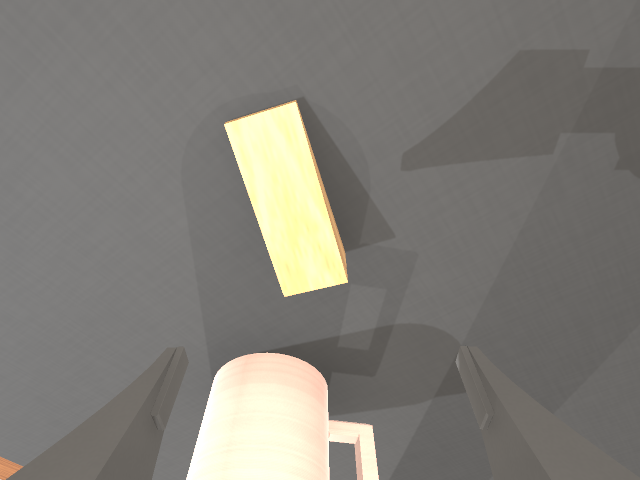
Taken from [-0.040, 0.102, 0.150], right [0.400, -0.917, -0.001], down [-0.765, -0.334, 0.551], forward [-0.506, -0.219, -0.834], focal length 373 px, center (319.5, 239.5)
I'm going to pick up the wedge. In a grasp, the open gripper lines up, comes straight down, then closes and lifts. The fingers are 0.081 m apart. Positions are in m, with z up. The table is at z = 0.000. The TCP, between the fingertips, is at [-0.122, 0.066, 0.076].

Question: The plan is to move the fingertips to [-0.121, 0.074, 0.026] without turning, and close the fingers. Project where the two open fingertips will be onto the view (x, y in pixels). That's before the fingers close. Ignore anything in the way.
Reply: [204, 246] and [404, 245]

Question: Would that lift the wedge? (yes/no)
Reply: no
